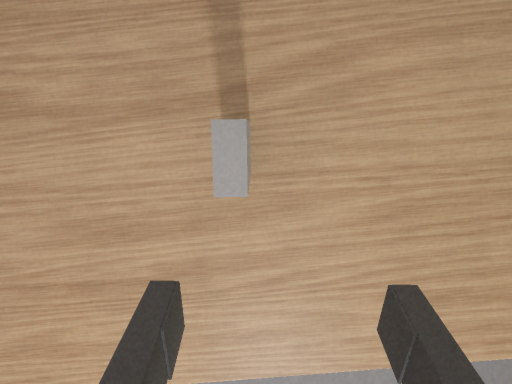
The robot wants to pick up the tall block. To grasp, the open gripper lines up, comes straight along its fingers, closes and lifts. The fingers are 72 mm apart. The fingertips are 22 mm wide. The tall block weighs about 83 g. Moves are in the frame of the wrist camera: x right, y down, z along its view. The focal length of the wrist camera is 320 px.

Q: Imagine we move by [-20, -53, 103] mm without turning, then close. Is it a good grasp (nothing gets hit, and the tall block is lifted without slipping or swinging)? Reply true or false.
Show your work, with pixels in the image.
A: Open fingertips: [188, 174] and [293, 175]
Their height above the table: 70 mm
Way in: clear.
The fingers overlap it by 29 mm from their tips.
Width at the pads: 21 mm
Once gripped, the pads press on it head-on.
Weight: about 83 g
Center of mass: [235, 152]
The pads can hold that.
Answer: true

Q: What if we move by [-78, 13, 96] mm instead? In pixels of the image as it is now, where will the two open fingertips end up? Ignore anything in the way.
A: [98, 273] and [207, 274]

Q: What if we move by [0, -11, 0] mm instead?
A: [183, 273] and [382, 276]

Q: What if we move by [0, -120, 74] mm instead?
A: [211, 57] and [332, 59]

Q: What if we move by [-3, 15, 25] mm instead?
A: [189, 318] and [353, 321]

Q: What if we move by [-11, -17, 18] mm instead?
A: [166, 247] and [339, 250]

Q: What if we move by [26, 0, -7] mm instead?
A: [253, 311] and [466, 315]
